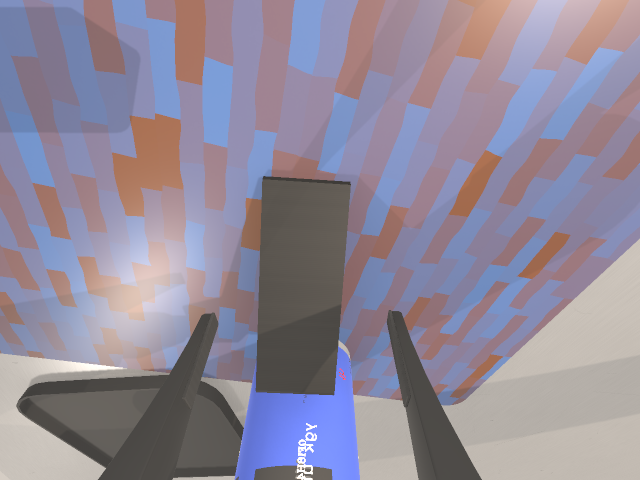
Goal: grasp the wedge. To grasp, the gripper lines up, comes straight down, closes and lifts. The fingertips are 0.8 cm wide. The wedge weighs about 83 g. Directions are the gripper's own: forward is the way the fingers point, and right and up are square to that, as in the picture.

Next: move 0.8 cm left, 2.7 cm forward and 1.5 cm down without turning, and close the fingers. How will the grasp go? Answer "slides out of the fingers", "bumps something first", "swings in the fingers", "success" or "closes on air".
success

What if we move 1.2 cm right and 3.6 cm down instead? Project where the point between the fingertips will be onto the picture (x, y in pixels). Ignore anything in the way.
(329, 362)

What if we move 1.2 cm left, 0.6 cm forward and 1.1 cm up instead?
(271, 288)
